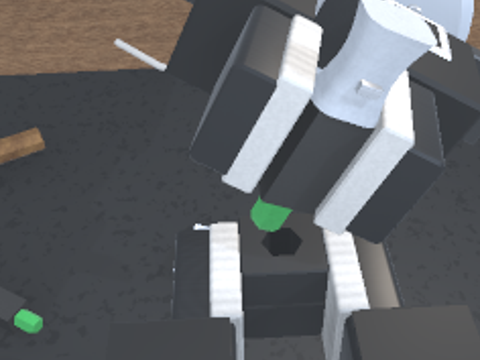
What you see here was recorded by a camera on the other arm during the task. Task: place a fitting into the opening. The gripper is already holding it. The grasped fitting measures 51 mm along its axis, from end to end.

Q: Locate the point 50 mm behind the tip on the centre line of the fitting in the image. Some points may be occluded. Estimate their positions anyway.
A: [396, 22]
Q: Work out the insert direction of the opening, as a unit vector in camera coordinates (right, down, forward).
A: [0.00, 0.75, 0.66]
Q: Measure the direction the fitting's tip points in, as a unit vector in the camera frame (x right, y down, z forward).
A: [-0.42, 0.68, 0.59]
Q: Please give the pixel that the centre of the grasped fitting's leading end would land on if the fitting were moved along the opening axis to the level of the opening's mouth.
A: [263, 243]
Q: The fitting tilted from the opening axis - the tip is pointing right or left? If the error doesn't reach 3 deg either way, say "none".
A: Left
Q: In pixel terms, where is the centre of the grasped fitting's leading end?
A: [264, 220]
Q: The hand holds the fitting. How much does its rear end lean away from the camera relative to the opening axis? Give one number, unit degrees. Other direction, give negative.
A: 1.2
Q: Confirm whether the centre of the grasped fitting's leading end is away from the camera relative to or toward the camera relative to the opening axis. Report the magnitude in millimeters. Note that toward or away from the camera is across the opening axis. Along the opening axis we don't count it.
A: Toward, 0.5 mm
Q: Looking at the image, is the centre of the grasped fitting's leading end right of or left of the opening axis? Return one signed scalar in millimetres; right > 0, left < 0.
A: -3.9
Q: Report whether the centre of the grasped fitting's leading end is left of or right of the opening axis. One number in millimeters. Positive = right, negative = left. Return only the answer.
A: -3.9
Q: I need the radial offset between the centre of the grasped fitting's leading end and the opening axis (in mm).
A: 3.9 mm
